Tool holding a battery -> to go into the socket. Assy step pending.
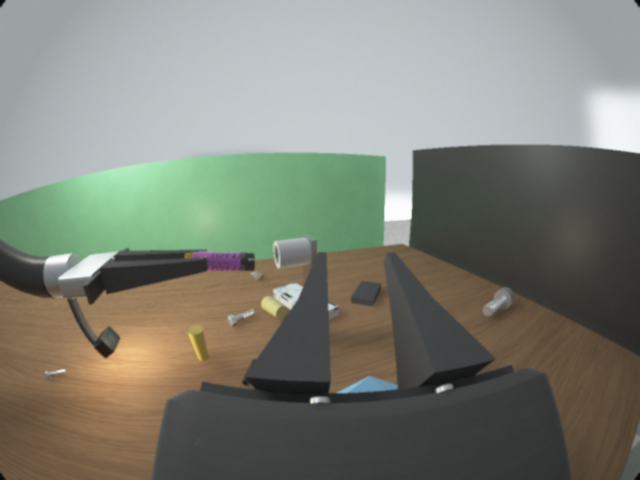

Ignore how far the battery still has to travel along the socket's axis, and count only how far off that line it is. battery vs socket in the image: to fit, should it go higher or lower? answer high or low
high

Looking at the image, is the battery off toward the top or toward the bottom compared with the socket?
It's off toward the bottom of the image.

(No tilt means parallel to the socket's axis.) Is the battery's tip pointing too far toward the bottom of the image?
Yes
